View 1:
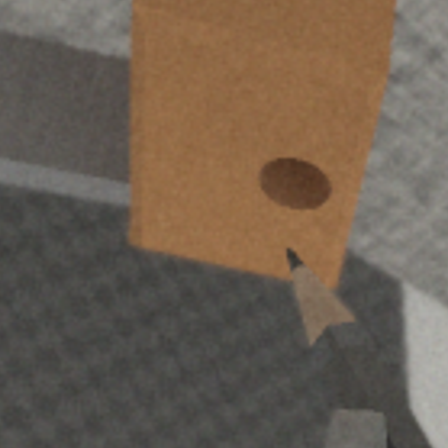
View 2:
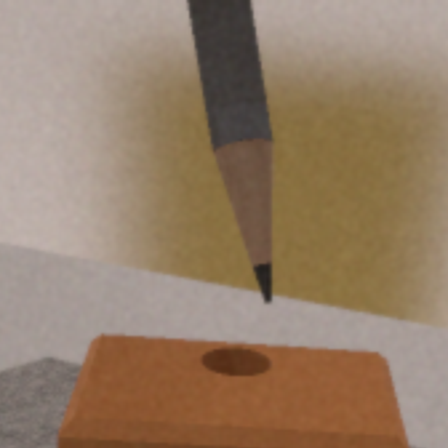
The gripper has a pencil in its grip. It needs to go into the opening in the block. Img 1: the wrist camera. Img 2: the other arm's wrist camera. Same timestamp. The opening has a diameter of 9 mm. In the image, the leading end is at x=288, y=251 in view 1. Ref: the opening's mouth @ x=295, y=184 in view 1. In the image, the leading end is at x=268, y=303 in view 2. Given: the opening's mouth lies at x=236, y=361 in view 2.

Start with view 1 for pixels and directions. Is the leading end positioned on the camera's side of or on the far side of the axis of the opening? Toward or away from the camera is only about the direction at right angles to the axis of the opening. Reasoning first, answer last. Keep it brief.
View 1: leading end at x=288, y=251, opening at x=295, y=184
View 2: leading end at x=268, y=303, opening at x=236, y=361
Let g be the gap along the axis, d the offset away from view 1's camera, and s the offset to the right in view 1
s ≈ 0.3 mm
In view 1 it looks 8.0 mm out along the axis: 0.73 g + 0.68 d = 8.0
In view 2 it looks 3.6 mm across the axis (right is positive): 1.0 d - 0.02 s = 3.6
Solving: g = 7.6 mm, d = 3.6 mm
Final answer: far side
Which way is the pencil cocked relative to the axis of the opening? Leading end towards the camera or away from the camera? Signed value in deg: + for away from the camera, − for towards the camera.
13
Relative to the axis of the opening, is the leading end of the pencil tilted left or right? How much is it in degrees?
25° left
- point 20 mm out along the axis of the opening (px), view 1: x=277, y=312
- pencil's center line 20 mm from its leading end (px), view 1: x=348, y=359
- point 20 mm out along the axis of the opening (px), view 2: x=243, y=193
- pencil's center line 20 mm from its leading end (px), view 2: x=239, y=126
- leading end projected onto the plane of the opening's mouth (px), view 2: x=264, y=362
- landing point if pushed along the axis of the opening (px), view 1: x=295, y=205
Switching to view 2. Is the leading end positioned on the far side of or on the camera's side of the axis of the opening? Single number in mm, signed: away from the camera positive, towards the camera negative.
0.5
